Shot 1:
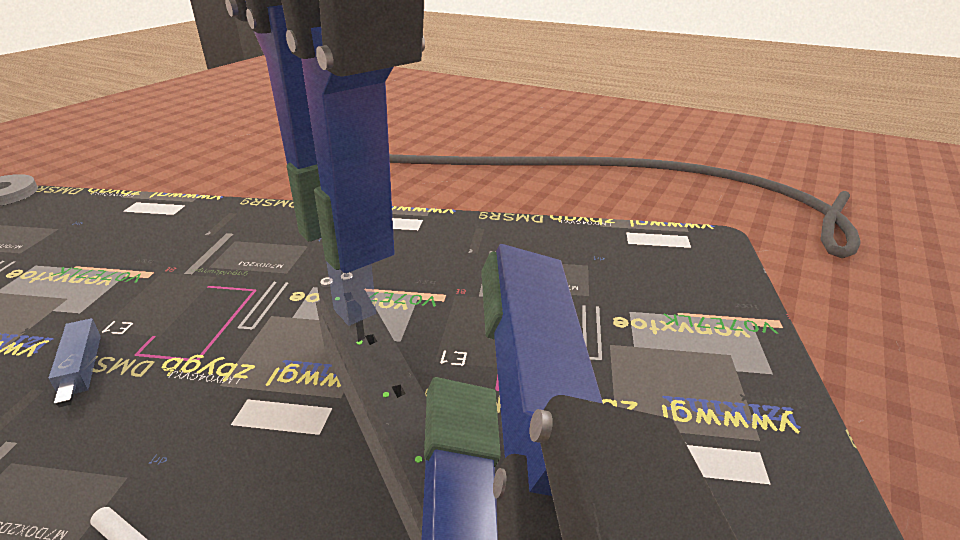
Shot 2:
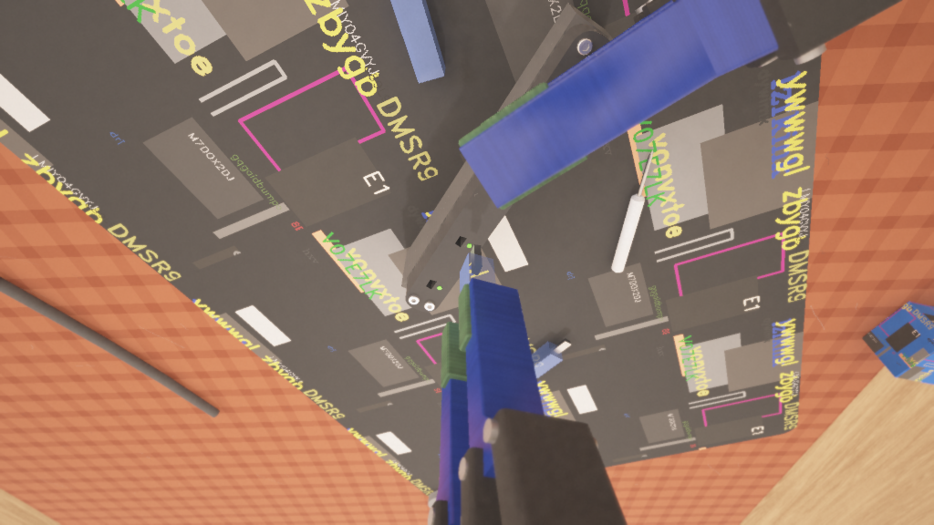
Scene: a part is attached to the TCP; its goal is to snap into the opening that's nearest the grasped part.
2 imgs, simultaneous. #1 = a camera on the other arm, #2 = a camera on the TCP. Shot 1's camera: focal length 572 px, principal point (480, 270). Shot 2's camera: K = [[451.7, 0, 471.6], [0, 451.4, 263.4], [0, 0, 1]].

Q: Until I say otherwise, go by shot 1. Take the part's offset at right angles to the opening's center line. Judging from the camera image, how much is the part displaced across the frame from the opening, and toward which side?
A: 4.4 mm toward the left
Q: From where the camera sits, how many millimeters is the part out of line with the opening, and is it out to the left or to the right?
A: 4.4 mm, to the left
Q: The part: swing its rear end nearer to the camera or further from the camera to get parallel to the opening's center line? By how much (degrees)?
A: 1° nearer
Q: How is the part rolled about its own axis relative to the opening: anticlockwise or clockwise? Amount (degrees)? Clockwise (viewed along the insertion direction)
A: 11° anticlockwise
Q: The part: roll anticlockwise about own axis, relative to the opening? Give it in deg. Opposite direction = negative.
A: 11
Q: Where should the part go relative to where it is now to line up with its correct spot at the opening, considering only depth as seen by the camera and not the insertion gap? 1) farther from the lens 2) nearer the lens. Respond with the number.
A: 1
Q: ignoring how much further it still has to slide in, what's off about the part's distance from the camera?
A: it's too close
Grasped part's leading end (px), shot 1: (358, 337)
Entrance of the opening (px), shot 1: (371, 339)
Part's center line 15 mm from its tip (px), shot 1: (353, 303)
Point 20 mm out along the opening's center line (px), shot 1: (366, 295)
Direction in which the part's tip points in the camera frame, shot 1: [-0.03, 0.82, 0.58]
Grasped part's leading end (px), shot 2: (475, 248)
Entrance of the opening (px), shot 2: (460, 241)
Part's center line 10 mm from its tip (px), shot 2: (476, 263)
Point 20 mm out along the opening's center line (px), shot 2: (461, 270)
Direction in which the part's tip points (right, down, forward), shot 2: [-0.03, -0.61, 0.79]
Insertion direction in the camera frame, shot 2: [-0.04, -0.61, 0.79]
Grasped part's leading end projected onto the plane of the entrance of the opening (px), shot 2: (474, 241)
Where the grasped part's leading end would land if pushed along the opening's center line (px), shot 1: (359, 349)
